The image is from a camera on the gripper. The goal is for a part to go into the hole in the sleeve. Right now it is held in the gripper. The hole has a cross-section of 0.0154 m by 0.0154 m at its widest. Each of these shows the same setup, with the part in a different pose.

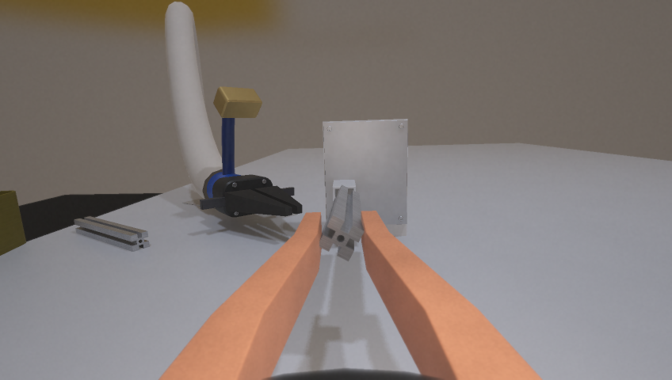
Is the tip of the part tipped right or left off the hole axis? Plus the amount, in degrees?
right, 2 degrees

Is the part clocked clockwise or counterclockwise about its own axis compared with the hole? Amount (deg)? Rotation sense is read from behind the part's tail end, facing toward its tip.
clockwise, 28 degrees

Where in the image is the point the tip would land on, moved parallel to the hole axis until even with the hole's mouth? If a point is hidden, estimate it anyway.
(345,193)

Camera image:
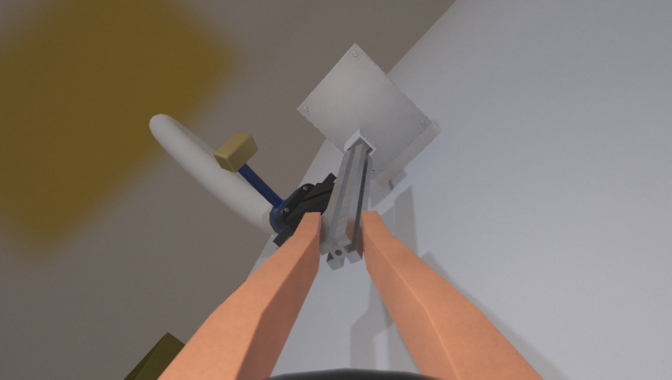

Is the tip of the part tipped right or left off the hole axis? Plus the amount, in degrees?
right, 5 degrees

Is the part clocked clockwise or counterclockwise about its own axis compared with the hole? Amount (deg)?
clockwise, 17 degrees

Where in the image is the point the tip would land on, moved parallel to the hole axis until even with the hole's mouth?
(358,148)

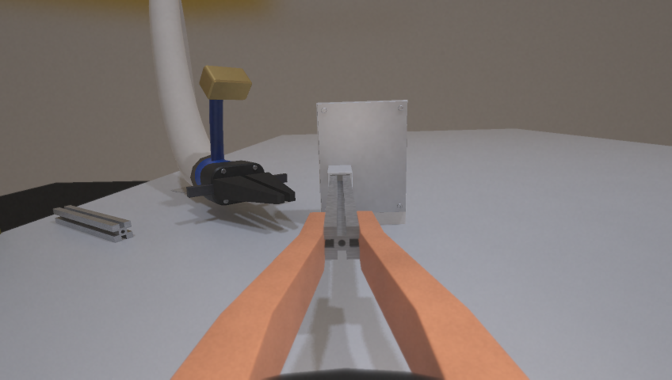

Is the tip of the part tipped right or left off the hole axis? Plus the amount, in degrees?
0 degrees

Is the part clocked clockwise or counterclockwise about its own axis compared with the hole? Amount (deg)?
0 degrees

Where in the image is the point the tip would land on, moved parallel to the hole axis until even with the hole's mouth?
(340,184)

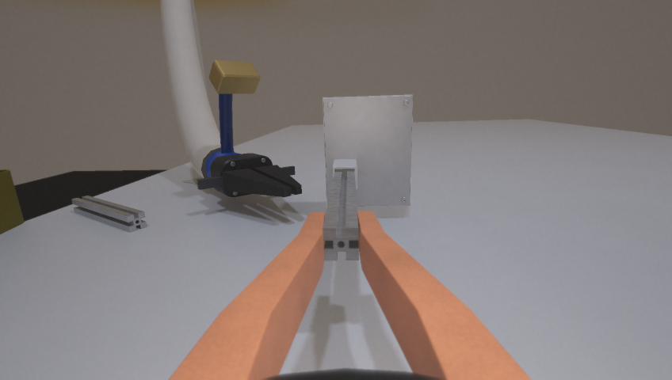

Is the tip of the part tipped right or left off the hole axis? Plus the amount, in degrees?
0 degrees

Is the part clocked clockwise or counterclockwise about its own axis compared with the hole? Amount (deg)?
0 degrees

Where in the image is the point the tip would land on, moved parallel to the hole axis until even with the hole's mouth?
(345,178)

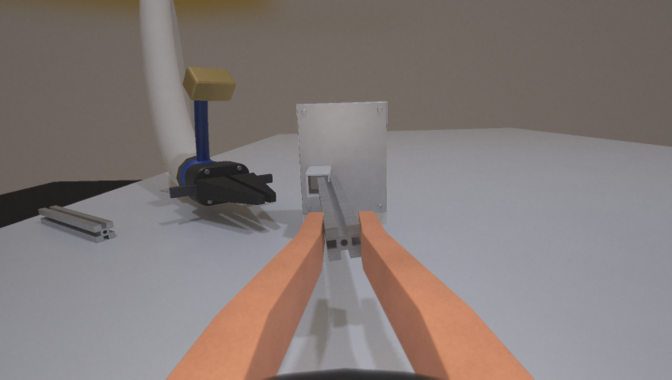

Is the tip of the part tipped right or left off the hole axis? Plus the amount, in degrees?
left, 5 degrees

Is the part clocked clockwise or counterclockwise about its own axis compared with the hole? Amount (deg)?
counterclockwise, 5 degrees

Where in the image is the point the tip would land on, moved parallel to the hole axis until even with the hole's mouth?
(328,185)

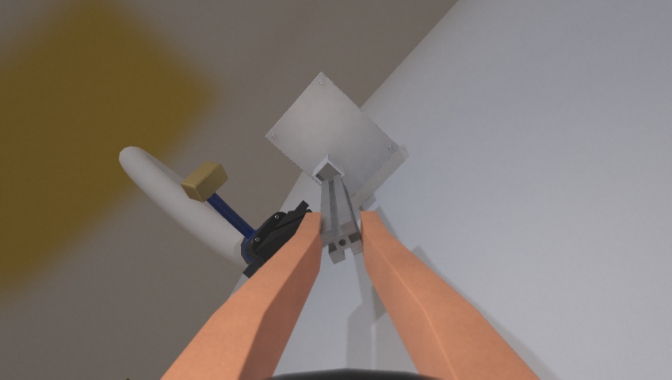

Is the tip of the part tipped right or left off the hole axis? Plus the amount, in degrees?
left, 1 degree

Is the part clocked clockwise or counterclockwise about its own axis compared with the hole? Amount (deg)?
clockwise, 23 degrees

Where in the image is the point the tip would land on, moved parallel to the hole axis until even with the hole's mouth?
(334,181)

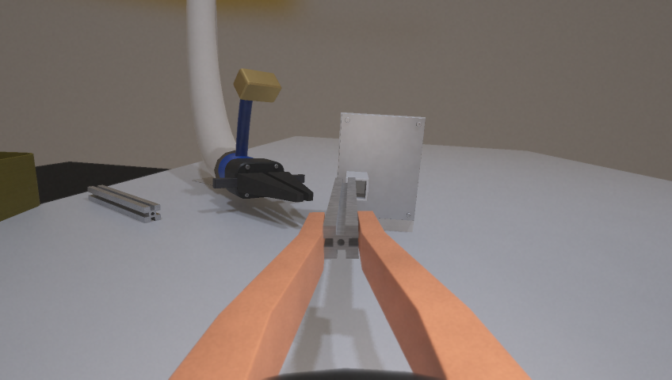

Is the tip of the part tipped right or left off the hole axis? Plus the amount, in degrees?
0 degrees

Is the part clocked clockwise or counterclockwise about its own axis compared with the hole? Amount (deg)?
counterclockwise, 5 degrees

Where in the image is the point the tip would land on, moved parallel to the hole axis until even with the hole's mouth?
(346,181)

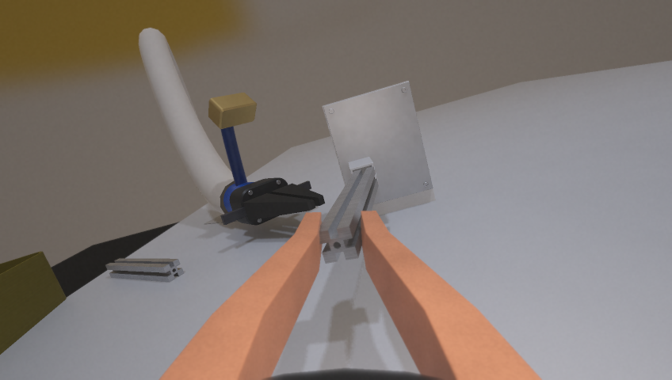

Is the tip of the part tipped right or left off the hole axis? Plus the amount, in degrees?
right, 11 degrees

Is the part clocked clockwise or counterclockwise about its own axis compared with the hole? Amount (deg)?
0 degrees

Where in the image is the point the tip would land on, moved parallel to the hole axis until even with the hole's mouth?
(365,175)
